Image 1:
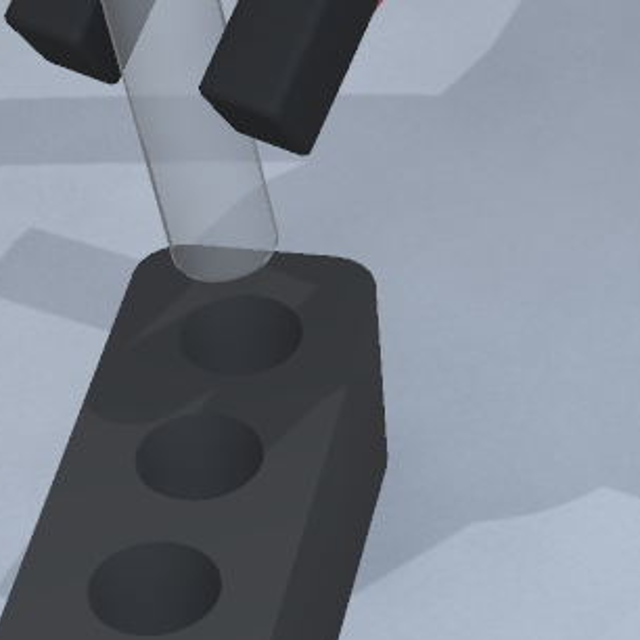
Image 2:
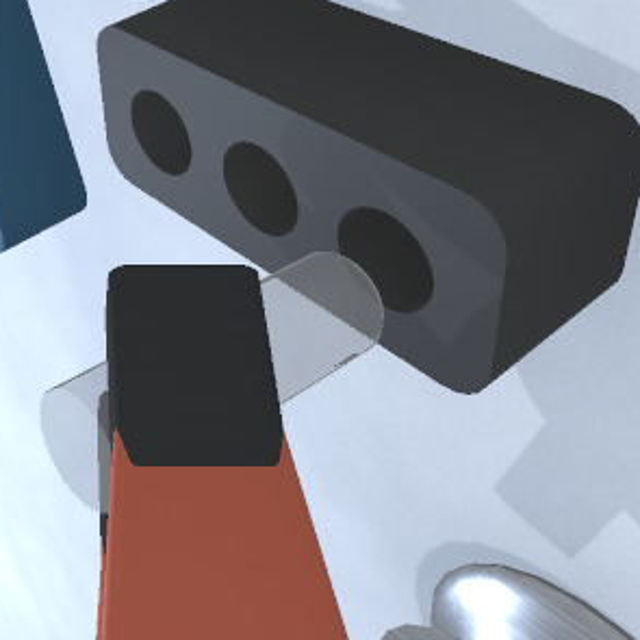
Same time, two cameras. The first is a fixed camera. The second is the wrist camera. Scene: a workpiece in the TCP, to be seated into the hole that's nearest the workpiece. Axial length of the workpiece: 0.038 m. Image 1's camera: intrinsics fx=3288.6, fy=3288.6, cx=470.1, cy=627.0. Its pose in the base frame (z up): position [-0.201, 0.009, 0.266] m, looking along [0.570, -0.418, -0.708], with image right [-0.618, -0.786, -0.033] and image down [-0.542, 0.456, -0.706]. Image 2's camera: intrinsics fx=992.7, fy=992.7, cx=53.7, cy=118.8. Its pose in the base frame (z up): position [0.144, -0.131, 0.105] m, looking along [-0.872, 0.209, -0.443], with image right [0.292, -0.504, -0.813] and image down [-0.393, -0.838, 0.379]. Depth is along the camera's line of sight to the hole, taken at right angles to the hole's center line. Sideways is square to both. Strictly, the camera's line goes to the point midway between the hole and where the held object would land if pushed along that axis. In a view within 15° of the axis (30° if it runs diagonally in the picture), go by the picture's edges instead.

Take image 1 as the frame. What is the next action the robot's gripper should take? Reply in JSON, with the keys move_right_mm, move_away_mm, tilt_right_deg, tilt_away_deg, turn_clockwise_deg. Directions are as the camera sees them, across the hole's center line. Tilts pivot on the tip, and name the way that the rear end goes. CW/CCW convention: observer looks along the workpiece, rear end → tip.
{"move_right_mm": 0.5, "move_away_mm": -2.5, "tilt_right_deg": 7, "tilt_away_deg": -5, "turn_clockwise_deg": 0}
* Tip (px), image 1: (227, 252)
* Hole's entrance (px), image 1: (240, 334)
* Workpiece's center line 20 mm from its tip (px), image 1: (187, 101)
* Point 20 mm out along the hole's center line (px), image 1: (225, 193)
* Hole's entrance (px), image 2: (383, 260)
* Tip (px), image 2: (342, 299)
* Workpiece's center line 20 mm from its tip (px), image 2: (217, 370)
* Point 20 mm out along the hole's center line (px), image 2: (263, 339)
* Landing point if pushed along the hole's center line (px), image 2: (399, 260)
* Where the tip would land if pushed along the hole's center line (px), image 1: (234, 320)
